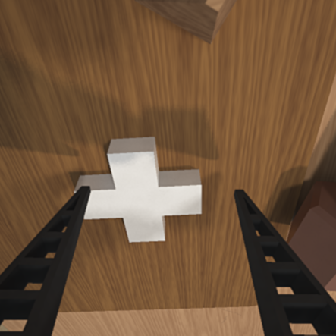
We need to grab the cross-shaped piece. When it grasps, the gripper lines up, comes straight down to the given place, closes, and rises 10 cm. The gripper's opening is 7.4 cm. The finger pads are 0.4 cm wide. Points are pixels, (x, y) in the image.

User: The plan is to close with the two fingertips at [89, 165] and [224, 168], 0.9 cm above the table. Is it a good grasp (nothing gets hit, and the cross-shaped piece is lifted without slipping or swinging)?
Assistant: Yes
